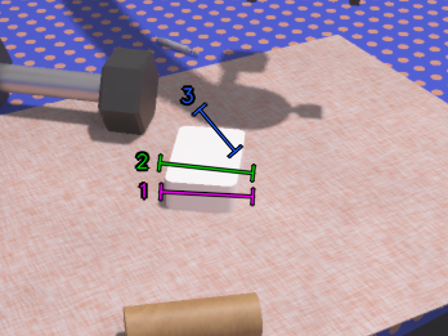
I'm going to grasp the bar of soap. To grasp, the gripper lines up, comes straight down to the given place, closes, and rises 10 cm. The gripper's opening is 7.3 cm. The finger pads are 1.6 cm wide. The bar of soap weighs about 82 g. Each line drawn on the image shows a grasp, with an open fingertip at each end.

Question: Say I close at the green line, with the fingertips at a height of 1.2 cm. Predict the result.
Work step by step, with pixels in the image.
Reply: Open fingertips: (159, 163) and (253, 173)
Way in: clear.
The fingers overlap it by 1.2 cm from their tips.
Width at the pads: 5.3 cm
Once gripped, the pads press on it head-on.
Weight: about 82 g
Center of mass: (206, 167), 0.0 cm horizontally from the middle of where it's gripped
The pads can hold that.
Answer: It's held firmly, and lifts cleanly.
